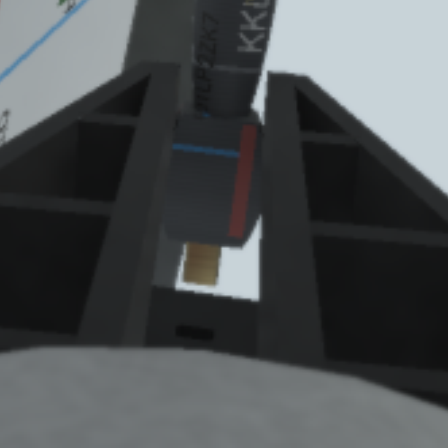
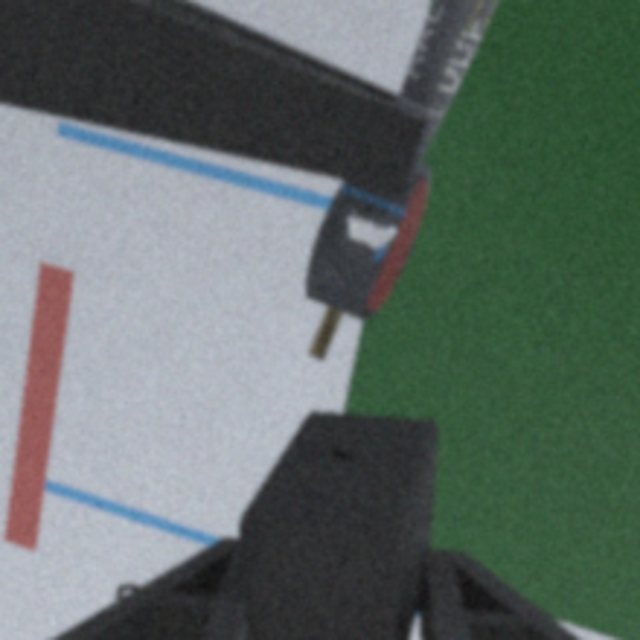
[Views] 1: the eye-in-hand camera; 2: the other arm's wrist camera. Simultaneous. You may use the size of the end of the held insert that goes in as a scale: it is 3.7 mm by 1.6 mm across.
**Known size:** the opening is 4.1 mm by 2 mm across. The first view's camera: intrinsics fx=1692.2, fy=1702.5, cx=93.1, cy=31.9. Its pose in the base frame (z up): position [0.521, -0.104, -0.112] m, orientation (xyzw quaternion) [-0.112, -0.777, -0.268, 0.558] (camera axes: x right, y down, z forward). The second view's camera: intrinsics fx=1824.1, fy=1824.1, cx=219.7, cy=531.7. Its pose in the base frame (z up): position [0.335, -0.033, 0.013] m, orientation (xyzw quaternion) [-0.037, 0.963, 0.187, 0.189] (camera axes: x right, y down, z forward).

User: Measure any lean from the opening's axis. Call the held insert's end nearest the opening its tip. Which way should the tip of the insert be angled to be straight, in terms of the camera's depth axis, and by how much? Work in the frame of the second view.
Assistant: Toward the camera, 3°

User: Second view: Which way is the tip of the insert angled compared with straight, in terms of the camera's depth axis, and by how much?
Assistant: Away from the camera, 3°

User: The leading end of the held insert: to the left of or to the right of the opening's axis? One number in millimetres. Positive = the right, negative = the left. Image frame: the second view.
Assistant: -2.8

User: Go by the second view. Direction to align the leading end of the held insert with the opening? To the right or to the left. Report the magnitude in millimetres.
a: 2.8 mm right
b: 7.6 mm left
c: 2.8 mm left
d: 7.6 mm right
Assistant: a

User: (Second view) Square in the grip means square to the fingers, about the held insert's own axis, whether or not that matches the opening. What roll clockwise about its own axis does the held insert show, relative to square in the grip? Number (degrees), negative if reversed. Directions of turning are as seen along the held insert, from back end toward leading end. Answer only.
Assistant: -1

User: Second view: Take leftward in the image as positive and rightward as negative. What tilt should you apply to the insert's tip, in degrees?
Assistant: -19°

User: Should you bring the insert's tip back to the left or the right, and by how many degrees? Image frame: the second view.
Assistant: The right, 19°
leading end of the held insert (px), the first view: [199, 282]
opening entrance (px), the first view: [194, 332]
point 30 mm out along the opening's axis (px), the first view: [216, 102]
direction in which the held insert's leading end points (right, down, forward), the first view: [-0.11, 0.97, 0.21]
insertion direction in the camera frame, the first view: [-0.04, 0.85, 0.52]
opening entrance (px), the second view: [342, 455]
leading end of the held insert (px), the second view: [317, 353]
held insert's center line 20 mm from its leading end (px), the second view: [405, 143]
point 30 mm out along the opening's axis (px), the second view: [361, 117]
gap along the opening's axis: 9.2 mm
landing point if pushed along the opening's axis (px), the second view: [312, 453]
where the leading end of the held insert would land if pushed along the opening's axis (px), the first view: [192, 349]

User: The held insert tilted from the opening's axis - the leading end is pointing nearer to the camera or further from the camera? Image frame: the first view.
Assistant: nearer

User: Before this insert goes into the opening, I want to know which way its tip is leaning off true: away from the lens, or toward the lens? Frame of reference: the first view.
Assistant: Toward the lens
